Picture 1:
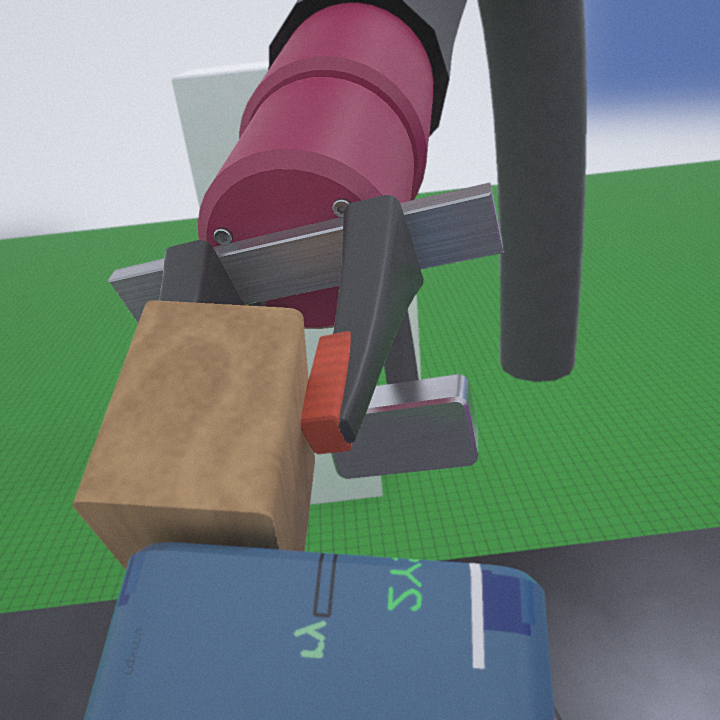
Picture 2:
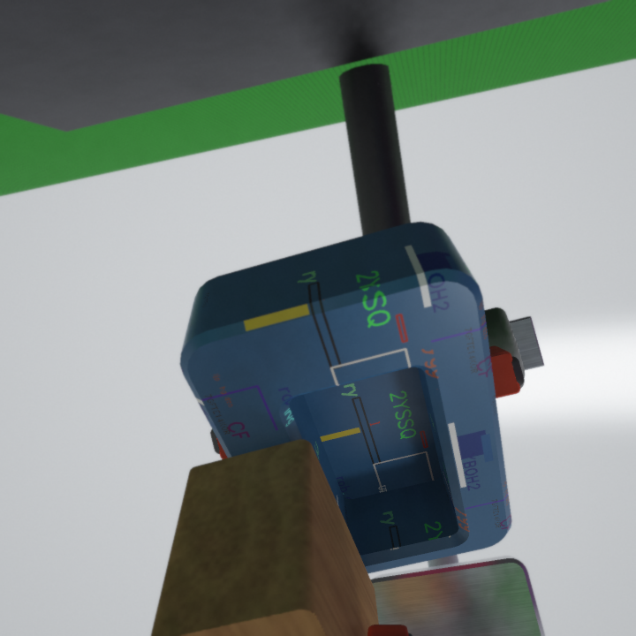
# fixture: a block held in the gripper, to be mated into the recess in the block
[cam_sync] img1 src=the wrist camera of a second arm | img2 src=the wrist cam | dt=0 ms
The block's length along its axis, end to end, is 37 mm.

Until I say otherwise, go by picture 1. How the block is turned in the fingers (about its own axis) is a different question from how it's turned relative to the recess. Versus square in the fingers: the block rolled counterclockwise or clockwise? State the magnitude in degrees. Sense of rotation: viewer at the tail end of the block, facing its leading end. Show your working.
Across its leading end, its midline runs from (125, 570) to (286, 581)
Square in the fingers, that would run from (138, 580) to (279, 571)
So it's rolled about 20° counterclockwise
=> counterclockwise, 20°
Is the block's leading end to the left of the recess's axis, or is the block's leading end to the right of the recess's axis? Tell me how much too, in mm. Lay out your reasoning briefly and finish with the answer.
Leading end at (206, 576), recess at (353, 611)
Gap along the axis ≈ 2.0 mm
Pushed straight in, it lands at (203, 588)
Its miss has a component of 151.4 px left
Scale that way ≈ 5.81 px/mm
Offset = 151.4 / 5.81 = 26.1 mm
=> left, 26.1 mm
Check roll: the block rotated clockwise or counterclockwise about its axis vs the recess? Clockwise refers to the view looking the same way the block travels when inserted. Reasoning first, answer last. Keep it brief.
Across its leading end, its midline runs from (125, 570) to (286, 581)
Matched to the recess, that would run from (126, 571) to (286, 580)
So it's rolled about 2° counterclockwise
=> counterclockwise
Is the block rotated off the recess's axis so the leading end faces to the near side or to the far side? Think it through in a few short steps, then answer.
Leading end at (206, 576)
30 mm back along its center line: (237, 424)
If it were straight, that would be at (238, 420)
The difference has a component of 4.2 px to the far side
At about 2.35 px/mm, that's 4.2 / 2.35 = 1.8 mm
Its tail end leans asin(1.8 / 30) = 3° that way, so its leading end points to the near side
=> near side
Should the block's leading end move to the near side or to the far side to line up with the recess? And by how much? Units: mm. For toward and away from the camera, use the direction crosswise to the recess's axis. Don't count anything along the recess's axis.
far side, 5.2 mm
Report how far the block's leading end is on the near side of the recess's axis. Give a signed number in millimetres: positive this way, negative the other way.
+5.2
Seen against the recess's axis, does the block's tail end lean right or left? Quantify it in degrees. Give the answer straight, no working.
0°
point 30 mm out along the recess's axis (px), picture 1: (365, 457)
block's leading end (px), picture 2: (289, 536)
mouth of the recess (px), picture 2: (384, 480)
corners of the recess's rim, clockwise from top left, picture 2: (285, 405), (425, 370), (462, 540), (352, 564)
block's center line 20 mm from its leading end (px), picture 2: (288, 619)
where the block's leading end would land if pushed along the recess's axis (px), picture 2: (289, 529)
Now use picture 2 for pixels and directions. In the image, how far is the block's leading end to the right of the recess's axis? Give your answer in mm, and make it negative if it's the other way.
-22.7
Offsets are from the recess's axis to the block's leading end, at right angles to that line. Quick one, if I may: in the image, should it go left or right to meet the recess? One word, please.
right
